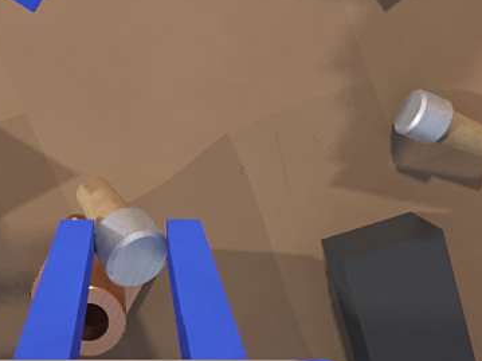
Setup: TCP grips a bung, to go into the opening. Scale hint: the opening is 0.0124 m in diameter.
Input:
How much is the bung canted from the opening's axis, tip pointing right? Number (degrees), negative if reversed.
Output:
-26
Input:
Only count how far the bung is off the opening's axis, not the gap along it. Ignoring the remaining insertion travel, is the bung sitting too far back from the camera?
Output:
No.
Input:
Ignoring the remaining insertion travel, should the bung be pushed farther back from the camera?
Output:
Yes.
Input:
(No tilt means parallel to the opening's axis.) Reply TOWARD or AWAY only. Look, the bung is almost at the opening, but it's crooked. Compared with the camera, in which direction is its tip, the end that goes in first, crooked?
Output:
TOWARD
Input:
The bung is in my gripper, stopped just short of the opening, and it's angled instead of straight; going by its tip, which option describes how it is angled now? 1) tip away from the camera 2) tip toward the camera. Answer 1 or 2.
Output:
2
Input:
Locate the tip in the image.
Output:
x=93, y=192
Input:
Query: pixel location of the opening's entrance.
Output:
x=88, y=322
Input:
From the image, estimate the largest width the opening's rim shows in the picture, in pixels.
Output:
41 px
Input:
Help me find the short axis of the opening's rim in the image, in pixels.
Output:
38 px
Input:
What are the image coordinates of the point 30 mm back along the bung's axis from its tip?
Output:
x=136, y=256
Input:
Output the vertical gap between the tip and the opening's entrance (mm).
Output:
4 mm
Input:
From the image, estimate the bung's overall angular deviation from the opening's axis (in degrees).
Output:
30 deg
